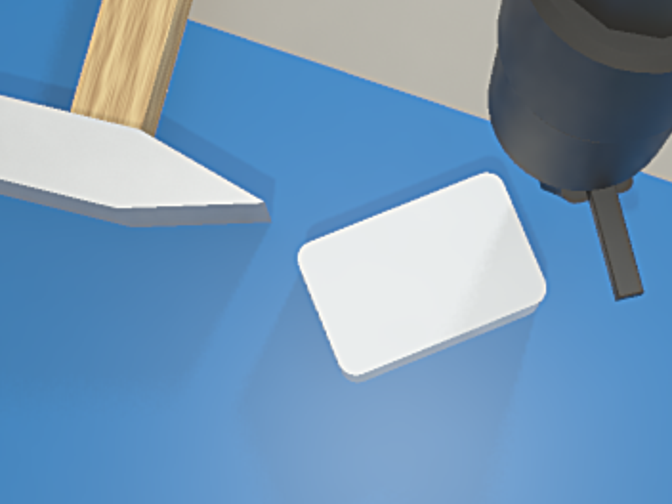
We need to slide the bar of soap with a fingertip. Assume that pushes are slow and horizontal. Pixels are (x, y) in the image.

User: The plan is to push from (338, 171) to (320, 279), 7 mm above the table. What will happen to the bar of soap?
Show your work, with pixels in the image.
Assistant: In the image, it goes mostly down.
The center of mass is at (421, 279).
The push's line passes left of the center of mass.
Pushing down, left of the center of mass, turns it counterclockwise.
Answer: It slides, and turns counterclockwise by about 25° (seen from above).
